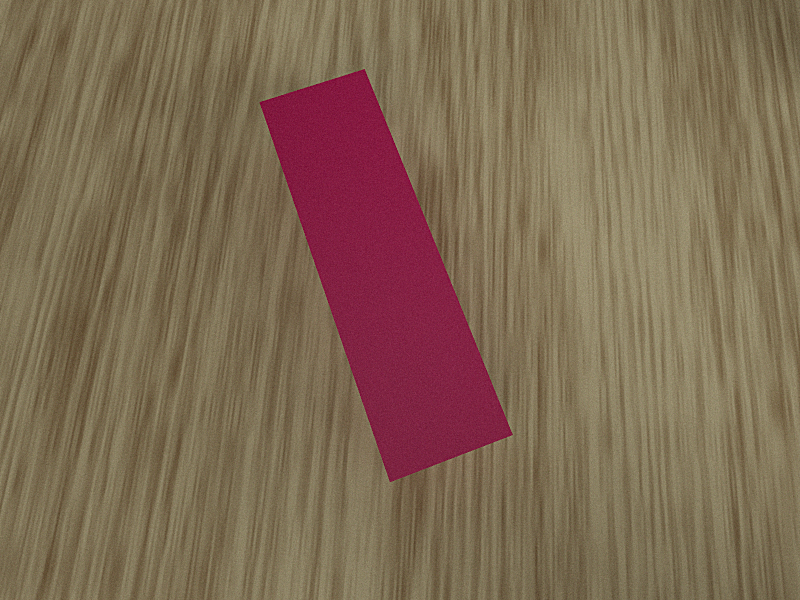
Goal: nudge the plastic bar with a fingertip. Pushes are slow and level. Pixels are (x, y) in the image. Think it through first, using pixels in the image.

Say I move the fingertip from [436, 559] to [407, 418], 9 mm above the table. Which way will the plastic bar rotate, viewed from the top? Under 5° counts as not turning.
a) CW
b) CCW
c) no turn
Center of mass: [377, 269]
Looking along the push, its line passes 1 mm left of the center of mass.
That leaves almost no lever to turn it.
Answer: c
